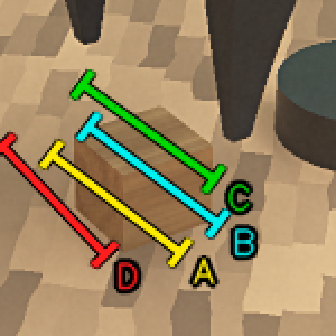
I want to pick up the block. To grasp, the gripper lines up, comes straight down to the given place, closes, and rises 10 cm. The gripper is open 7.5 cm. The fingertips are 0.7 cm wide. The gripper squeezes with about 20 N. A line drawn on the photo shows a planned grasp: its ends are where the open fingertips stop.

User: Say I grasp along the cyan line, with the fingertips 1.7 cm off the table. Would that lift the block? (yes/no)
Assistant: yes
